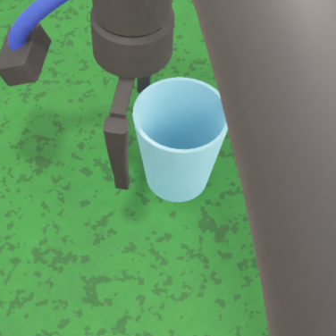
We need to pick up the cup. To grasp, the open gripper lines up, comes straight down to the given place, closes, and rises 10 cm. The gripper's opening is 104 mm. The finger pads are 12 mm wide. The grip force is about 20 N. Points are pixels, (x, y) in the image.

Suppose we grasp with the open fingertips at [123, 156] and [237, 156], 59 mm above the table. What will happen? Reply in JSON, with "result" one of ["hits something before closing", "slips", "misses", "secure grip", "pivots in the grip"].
{"result": "secure grip"}
